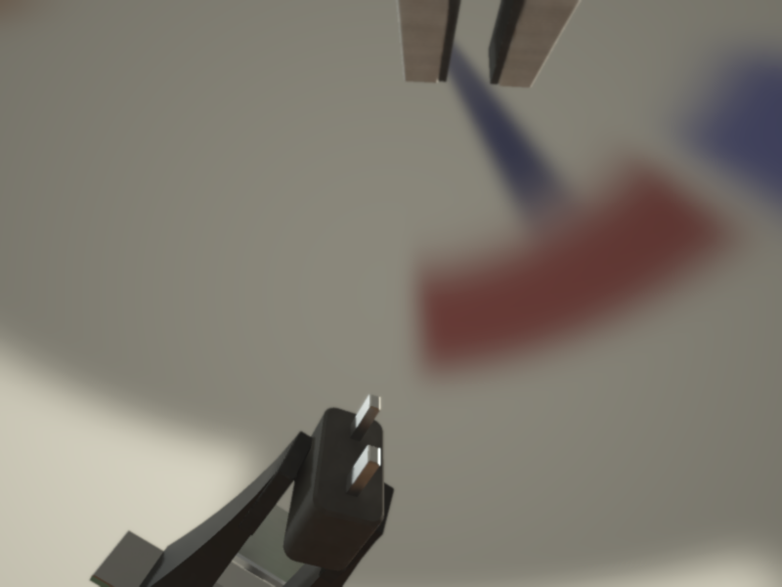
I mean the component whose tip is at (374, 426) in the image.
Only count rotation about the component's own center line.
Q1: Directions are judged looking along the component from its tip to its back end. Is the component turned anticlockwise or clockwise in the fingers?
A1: Anticlockwise

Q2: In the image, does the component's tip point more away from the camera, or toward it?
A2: Toward

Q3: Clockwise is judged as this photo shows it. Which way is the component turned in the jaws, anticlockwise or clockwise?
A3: Anticlockwise

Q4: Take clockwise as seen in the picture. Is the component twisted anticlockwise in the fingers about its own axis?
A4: Yes
